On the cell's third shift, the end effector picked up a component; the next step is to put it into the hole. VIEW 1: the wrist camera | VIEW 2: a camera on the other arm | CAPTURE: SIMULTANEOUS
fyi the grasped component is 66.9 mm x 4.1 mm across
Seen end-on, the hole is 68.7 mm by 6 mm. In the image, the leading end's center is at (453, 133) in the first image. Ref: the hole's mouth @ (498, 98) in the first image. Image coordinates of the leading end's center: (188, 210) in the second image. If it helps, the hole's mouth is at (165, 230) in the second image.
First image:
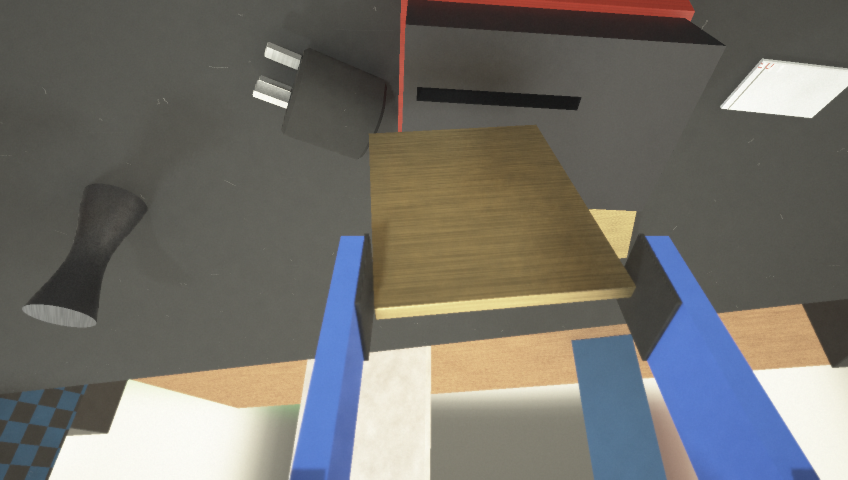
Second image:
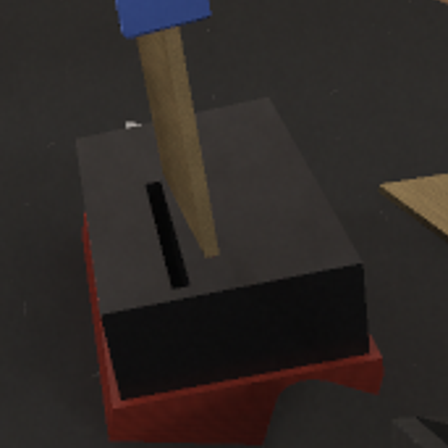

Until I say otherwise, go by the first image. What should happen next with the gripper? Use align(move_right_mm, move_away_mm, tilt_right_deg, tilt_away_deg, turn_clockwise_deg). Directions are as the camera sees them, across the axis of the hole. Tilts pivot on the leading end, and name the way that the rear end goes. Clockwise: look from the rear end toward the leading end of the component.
align(20.5, -1.1, -6, -2, 4)
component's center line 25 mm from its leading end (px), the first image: (464, 168)
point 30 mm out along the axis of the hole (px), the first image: (509, 134)
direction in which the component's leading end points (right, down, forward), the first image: [-0.11, -0.67, 0.73]
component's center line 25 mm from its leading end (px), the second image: (175, 138)
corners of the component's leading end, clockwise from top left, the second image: (163, 173), (174, 171), (219, 255), (205, 258)
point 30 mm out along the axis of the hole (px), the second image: (151, 155)
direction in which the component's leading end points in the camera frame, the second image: [0.23, 0.90, 0.38]
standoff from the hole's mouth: 17.9 mm
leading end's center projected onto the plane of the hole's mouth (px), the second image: (196, 256)
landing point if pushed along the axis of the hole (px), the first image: (451, 112)
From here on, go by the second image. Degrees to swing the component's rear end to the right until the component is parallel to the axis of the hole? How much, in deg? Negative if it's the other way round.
1
